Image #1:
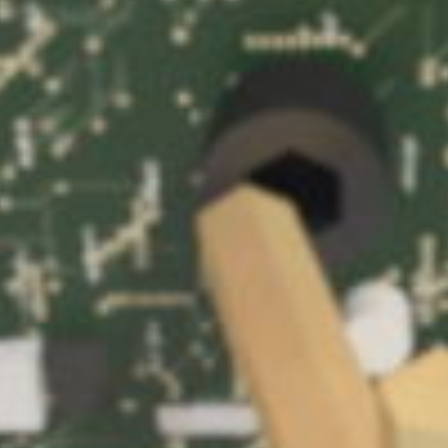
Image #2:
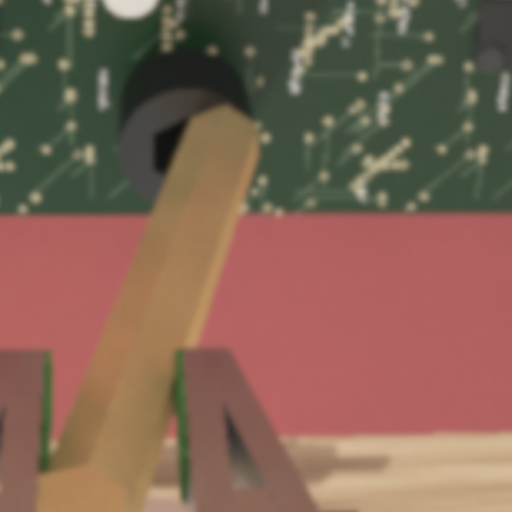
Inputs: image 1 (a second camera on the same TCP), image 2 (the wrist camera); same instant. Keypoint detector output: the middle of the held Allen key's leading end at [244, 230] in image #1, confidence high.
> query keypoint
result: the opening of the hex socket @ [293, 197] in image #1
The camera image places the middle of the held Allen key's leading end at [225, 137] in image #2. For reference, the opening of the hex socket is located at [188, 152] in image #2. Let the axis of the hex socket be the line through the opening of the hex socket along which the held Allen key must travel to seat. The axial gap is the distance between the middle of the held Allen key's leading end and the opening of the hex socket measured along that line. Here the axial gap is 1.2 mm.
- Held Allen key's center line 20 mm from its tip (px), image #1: [284, 330]
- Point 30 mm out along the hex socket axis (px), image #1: [277, 359]
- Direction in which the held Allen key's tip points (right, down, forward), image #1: [-0.28, -0.51, 0.81]
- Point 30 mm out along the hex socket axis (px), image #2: [200, 277]
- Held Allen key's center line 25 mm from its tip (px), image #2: [188, 237]
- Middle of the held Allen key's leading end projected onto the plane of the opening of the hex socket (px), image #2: [224, 132]
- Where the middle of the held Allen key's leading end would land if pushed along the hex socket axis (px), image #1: [245, 224]
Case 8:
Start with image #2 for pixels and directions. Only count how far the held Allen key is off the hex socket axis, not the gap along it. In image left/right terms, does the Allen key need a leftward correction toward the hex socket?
Yes
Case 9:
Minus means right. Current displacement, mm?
-4.9 mm
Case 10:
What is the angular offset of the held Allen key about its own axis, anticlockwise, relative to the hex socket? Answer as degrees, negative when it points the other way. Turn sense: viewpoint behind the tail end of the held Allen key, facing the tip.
0.0
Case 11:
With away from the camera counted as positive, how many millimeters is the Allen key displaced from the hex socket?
-2.2 mm
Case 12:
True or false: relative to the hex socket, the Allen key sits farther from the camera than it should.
False
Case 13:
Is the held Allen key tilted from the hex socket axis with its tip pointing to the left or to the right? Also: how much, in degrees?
Right, 13.4 degrees
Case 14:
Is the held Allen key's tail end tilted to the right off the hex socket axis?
No
